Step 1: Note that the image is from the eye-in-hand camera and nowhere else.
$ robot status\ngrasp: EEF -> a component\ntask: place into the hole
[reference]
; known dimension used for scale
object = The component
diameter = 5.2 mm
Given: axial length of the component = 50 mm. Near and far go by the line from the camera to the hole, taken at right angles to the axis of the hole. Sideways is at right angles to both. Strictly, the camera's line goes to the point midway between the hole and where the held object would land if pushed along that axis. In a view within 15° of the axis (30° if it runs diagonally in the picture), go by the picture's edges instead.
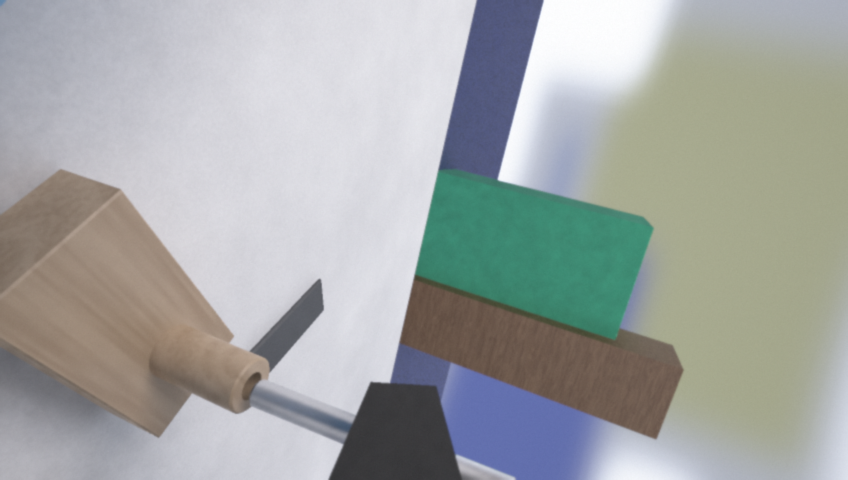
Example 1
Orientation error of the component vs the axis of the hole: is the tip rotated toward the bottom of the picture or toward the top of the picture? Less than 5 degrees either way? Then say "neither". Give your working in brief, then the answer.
Tip at (255, 391)
30 mm back along its center line: (402, 451)
If it were straight, that would be at (400, 456)
The difference has a component of 6.5 px toward the top of the picture
At about 6.41 px/mm, that's 6.5 / 6.41 = 1.0 mm
Its rear end leans asin(1.0 / 30) = 2° that way, so its tip points toward the bottom of the picture
Answer: neither
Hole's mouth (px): (251, 386)
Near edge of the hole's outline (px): (245, 383)
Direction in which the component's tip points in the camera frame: [-0.93, -0.26, 0.25]
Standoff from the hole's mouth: 1.4 mm
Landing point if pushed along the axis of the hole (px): (249, 388)
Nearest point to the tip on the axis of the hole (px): (257, 388)
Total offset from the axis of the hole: 0.7 mm
